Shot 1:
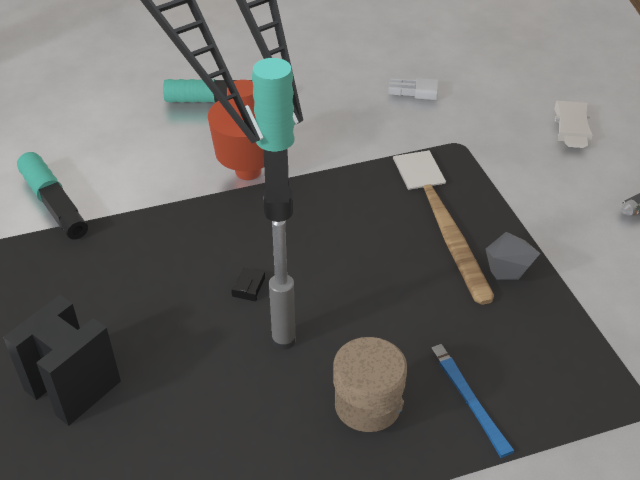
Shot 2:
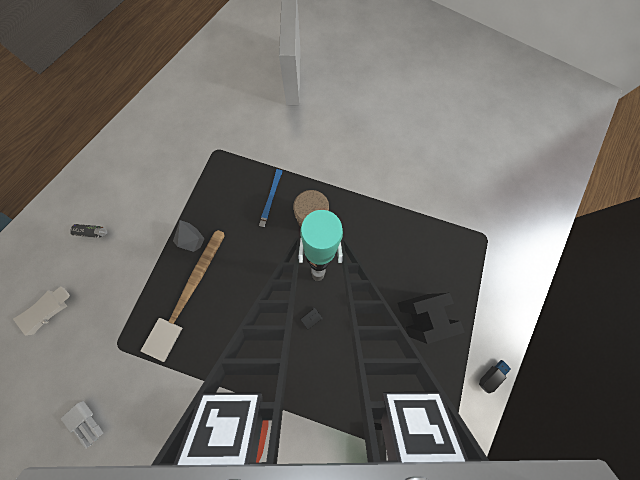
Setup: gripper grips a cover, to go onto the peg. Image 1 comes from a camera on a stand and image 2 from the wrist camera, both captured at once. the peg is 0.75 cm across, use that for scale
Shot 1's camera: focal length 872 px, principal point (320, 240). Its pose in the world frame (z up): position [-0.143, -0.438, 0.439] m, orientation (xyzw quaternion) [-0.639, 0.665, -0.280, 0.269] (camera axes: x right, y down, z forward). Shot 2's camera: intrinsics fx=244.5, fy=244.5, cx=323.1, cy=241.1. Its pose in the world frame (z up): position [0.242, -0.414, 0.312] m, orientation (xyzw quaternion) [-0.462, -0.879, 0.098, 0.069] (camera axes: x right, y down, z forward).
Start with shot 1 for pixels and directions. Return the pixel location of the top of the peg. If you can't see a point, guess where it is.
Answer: (278, 218)
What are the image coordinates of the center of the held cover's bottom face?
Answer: (278, 212)
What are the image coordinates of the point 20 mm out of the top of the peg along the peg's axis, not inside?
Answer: (277, 191)
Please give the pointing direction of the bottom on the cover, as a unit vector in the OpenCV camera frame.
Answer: [0.00, 0.72, 0.70]
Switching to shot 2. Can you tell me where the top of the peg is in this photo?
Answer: (319, 262)
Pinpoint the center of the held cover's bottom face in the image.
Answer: (319, 261)
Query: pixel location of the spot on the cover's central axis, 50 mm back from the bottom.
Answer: (320, 248)
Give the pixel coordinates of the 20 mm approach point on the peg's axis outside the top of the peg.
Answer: (319, 258)
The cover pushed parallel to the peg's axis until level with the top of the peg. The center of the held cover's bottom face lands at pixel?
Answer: (318, 262)
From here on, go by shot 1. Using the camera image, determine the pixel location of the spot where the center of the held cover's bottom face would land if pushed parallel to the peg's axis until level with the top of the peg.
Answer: (278, 218)
